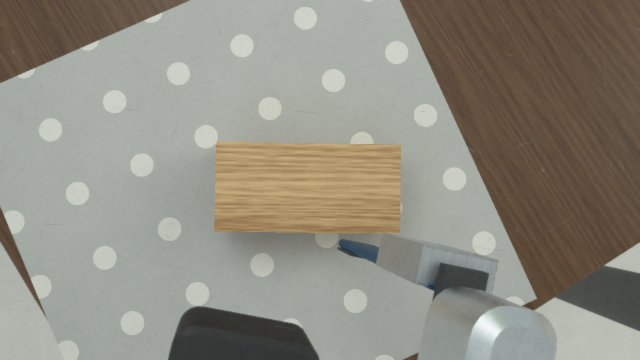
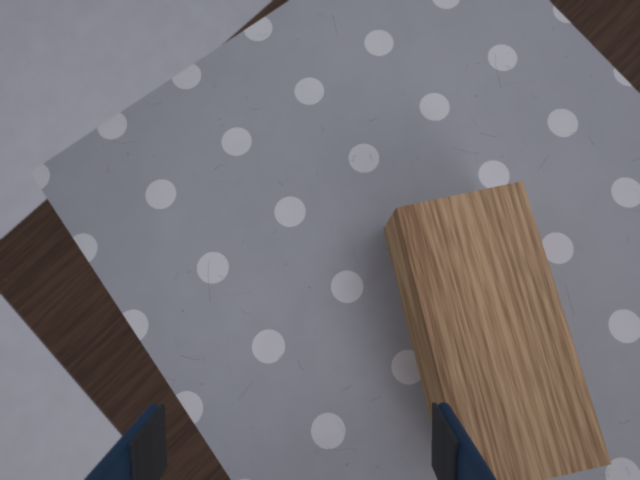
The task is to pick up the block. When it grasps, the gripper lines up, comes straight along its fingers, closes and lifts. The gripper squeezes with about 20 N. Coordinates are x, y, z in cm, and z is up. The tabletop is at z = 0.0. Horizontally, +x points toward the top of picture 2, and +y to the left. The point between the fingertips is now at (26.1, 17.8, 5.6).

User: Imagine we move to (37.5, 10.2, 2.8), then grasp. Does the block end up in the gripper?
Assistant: No
